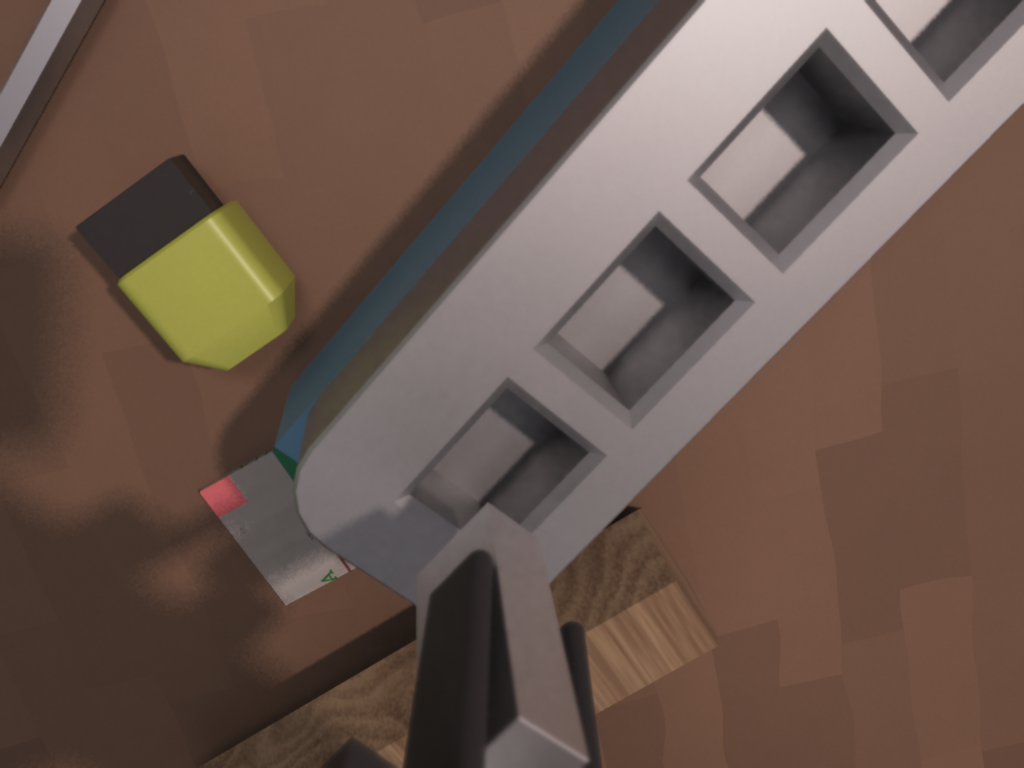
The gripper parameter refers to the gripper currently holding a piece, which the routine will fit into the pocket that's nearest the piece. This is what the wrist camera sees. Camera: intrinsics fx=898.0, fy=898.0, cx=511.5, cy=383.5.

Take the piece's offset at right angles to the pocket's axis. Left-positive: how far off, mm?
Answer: 5.6 mm
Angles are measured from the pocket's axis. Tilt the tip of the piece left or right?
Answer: Left
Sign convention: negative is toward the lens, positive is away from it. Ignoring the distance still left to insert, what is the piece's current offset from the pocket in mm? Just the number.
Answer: 2.3
